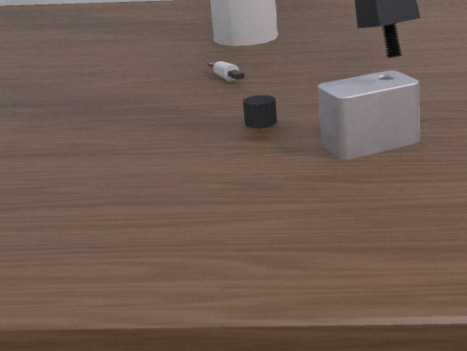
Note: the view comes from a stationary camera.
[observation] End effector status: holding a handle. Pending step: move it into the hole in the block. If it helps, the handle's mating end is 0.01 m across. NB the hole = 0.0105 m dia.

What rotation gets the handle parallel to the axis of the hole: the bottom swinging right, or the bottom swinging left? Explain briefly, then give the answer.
Bottom at (394, 56)
30 mm back along its center line: (386, 7)
If it were straight, that would be at (393, 8)
The difference has a component of 7.0 px left
At about 1.67 px/mm, that's 7.0 / 1.67 = 4.2 mm
Its upper end leans asin(4.2 / 30) = 8° that way, so its bottom points right
=> left
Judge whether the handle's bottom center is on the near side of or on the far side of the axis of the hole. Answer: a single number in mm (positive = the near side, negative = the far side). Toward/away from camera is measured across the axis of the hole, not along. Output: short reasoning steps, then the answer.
Bottom at (394, 56), hole at (386, 77)
Gap along the axis ≈ 17.0 mm
Pushed straight in, it lands at (395, 83)
Its miss has a component of 6.5 px to the near side
Scale that way ≈ 0.46 px/mm
Offset = 6.5 / 0.46 = 14.1 mm
=> 14.1
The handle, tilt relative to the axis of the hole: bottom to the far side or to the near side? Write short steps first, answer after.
If it were straight, the handle would be seen about 75° from end-on
It's seen about 85° from end-on
Its upper end leans 85 - 75 = 10° to the far side, so its bottom points to the near side
=> near side
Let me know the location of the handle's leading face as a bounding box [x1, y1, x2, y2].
[386, 55, 402, 58]
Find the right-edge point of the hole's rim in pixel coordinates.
(394, 77)
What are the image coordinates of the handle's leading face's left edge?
(386, 58)
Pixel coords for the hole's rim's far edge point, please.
(386, 75)
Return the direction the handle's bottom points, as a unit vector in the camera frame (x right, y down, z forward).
[0.17, 0.98, 0.11]
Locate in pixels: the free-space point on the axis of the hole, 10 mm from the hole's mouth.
(385, 62)
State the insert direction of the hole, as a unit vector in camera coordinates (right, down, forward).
[0.04, 0.96, 0.28]
